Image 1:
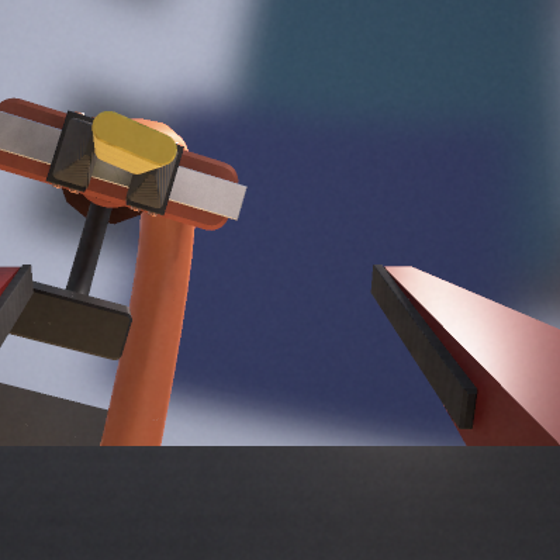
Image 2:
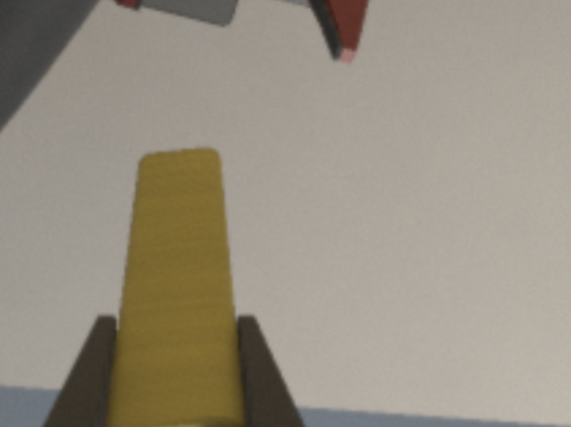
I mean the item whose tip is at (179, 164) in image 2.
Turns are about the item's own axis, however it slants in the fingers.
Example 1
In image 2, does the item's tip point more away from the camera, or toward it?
away
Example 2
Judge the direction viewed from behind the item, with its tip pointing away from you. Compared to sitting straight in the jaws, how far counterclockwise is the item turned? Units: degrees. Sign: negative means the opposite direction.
6
